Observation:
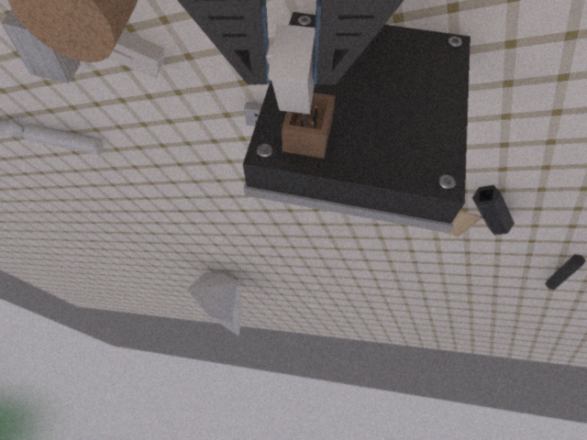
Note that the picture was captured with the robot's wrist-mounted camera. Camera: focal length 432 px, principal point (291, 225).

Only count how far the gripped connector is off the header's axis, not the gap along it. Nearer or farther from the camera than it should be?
farther
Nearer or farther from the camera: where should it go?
nearer
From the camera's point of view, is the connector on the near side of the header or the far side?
The far side.
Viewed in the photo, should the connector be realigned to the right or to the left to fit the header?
Right
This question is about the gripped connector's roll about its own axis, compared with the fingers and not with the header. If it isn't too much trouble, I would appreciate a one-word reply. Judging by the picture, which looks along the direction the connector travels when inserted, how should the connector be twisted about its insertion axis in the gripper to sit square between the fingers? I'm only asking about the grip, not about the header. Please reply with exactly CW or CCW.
CCW
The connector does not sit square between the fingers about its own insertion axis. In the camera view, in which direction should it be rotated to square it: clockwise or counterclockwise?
Counterclockwise
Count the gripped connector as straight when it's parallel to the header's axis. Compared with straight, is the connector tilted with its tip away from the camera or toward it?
It's tilted with its tip away from the camera.
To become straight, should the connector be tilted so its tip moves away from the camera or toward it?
It should be tilted so its tip moves toward the camera.
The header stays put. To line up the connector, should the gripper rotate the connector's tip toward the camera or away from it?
Rotate the tip 22° toward the camera.
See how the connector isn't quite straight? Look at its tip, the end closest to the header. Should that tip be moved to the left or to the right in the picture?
Left
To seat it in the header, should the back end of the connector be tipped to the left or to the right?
right
